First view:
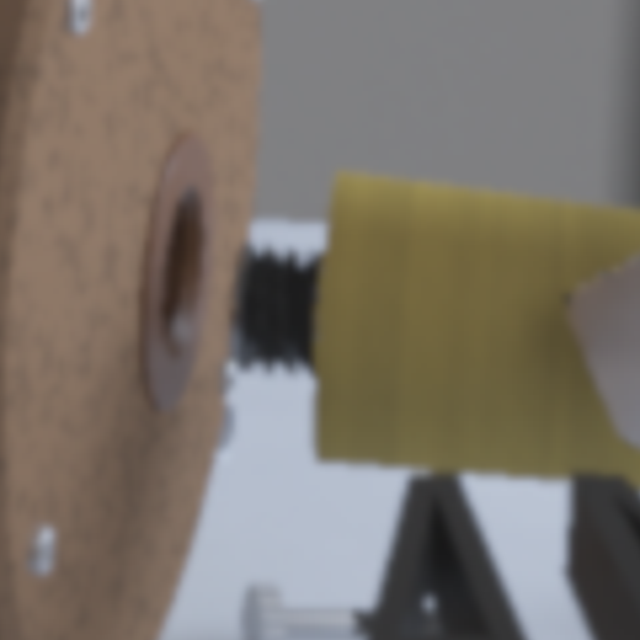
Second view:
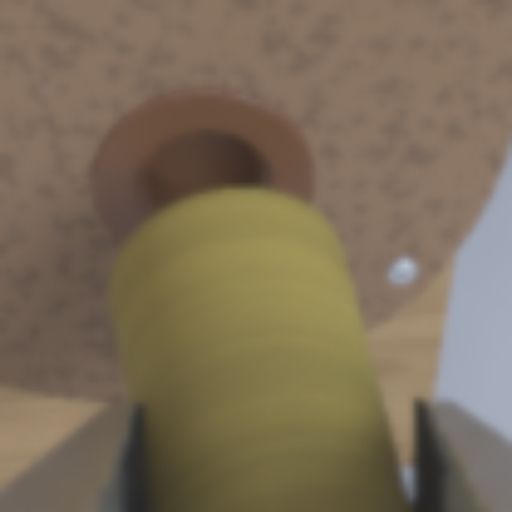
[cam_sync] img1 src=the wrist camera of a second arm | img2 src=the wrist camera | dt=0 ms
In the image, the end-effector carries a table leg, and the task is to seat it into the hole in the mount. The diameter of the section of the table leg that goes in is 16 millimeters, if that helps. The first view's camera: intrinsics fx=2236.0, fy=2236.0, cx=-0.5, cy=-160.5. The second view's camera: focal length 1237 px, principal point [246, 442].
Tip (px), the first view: [237, 305]
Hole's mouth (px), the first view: [183, 271]
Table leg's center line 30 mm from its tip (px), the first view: [498, 333]
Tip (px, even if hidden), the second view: [216, 235]
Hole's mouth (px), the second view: [204, 188]
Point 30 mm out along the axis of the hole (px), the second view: [215, 337]
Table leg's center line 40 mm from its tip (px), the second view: [265, 447]
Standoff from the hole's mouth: 6 mm
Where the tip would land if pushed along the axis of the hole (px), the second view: [213, 206]
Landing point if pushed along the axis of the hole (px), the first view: [184, 298]

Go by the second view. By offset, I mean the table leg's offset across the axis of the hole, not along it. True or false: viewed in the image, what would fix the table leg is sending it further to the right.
False

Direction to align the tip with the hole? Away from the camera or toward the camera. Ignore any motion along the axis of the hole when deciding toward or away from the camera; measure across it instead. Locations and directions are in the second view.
Toward

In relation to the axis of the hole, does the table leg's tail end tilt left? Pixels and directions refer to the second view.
No

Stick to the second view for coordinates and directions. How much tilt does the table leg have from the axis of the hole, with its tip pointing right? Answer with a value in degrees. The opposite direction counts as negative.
-5.6

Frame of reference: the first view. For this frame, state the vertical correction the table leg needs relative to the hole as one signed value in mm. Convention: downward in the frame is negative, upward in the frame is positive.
+3 mm
